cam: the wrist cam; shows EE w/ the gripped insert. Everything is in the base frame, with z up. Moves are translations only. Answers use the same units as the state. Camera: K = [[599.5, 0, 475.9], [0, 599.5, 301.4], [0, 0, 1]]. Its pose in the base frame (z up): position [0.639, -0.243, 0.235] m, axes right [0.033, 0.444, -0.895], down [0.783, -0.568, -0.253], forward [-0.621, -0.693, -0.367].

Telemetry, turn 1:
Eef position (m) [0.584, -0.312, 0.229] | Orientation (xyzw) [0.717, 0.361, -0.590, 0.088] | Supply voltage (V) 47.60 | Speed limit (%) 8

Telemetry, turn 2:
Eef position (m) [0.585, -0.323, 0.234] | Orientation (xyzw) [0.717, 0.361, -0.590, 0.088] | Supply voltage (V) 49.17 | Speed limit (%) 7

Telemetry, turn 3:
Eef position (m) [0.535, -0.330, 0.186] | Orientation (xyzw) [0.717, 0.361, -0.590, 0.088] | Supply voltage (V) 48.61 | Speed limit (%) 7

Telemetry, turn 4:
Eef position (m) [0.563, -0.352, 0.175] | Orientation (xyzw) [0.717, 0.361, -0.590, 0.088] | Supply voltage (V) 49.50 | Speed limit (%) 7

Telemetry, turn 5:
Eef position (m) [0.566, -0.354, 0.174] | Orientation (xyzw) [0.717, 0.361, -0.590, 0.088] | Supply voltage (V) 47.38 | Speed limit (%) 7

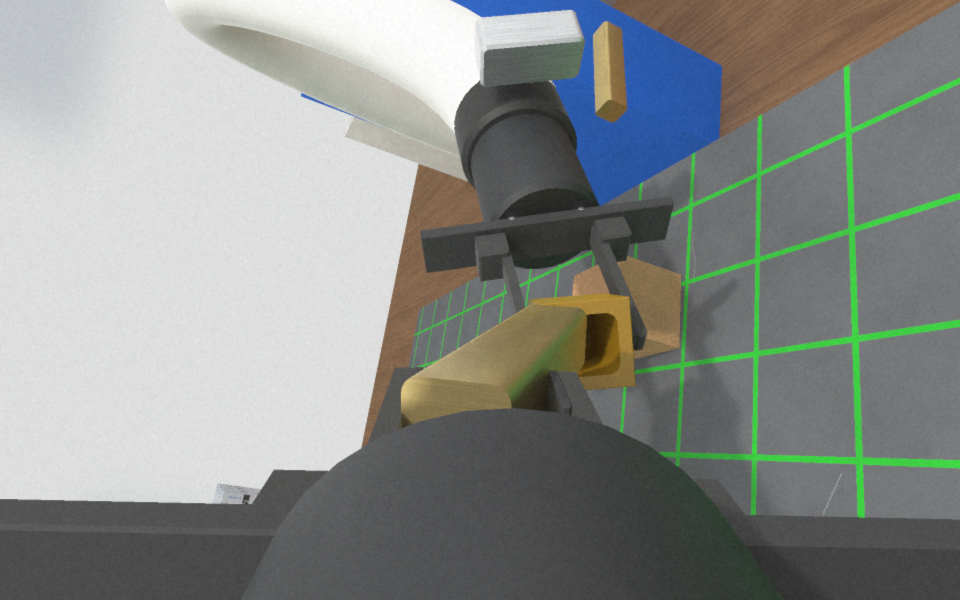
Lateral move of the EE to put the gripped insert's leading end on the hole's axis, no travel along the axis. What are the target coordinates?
[0.571, -0.350, 0.157]
